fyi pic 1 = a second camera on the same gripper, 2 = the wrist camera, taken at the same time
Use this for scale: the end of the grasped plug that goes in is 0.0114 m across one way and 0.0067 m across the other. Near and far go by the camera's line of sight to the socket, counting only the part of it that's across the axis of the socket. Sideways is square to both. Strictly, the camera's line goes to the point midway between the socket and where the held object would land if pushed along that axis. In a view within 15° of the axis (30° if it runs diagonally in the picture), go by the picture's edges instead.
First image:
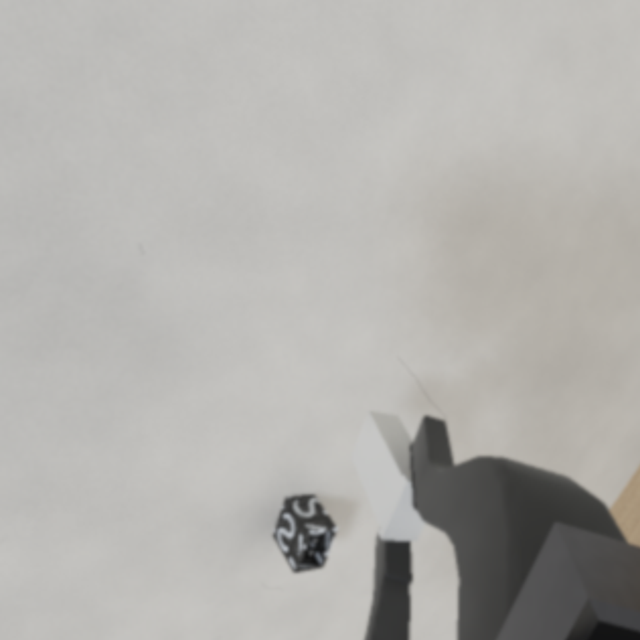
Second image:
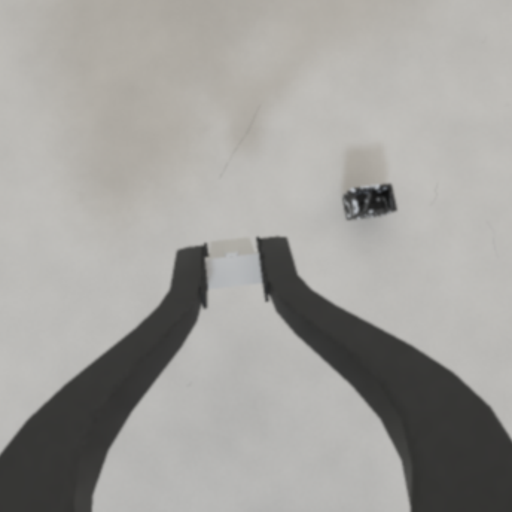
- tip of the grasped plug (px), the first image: (373, 435)
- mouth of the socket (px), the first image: (315, 550)
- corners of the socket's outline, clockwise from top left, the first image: (310, 534), (333, 531), (321, 565), (298, 569)
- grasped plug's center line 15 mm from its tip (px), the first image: (396, 479)
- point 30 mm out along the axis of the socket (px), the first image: (369, 636)
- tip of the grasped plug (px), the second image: (231, 250)
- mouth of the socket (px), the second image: (373, 199)
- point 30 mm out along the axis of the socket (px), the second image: (403, 184)
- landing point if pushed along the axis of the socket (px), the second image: (234, 252)
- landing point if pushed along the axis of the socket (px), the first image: (331, 388)
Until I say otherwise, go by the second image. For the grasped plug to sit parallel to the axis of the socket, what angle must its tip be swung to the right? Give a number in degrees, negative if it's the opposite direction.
4
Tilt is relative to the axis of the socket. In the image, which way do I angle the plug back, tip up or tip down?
Tip down
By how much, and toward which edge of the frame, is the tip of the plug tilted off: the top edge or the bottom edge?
13° toward the top edge
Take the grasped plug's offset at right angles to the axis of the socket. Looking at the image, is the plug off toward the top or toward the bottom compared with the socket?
It's off toward the bottom of the image.
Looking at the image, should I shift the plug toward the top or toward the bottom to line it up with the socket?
Shift it toward the top of the image.
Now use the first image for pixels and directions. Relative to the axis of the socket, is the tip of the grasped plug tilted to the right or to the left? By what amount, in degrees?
11 degrees right
